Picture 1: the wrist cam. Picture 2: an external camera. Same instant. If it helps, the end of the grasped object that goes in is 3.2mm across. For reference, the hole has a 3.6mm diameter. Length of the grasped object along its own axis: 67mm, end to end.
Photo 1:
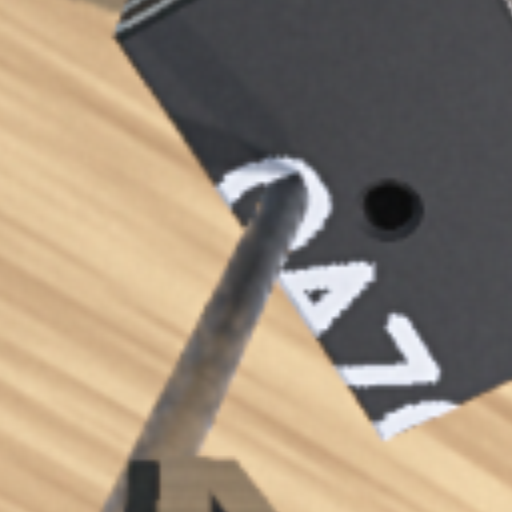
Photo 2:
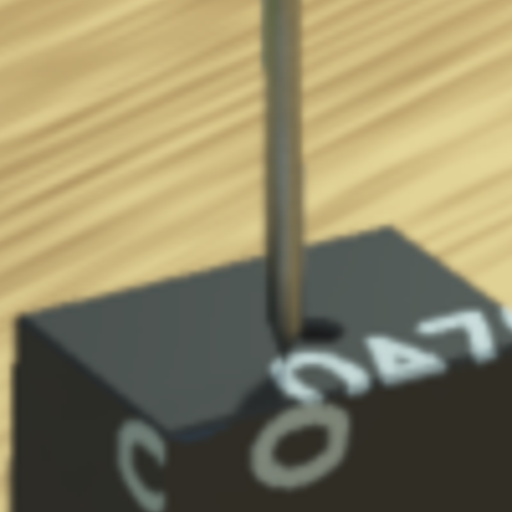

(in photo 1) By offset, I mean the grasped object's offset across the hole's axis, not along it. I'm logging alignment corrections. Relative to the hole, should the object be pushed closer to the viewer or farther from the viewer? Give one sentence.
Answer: It should be pushed farther from the viewer.

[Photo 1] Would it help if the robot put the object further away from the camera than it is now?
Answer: Yes

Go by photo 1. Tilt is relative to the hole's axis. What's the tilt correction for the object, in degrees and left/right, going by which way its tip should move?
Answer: 7.3° left

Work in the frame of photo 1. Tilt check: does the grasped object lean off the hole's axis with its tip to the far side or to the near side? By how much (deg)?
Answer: Far side, 3.0°

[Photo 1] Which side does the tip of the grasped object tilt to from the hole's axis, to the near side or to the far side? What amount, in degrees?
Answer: Far side, 3.0°

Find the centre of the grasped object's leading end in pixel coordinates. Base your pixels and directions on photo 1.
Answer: [298, 174]

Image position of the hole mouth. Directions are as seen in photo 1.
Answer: [388, 210]

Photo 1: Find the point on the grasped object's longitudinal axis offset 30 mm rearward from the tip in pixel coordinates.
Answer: [209, 361]

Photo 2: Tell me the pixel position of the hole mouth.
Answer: [315, 330]

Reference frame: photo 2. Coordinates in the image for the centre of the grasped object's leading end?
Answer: [285, 362]

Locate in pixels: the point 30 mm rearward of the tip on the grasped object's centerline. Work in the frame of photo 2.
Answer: [282, 51]

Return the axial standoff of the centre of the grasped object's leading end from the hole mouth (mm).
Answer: 0.2 mm

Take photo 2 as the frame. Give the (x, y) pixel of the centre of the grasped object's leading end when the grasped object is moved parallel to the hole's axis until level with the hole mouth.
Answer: [285, 364]

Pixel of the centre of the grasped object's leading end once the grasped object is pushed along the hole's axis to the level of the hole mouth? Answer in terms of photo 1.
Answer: [298, 173]
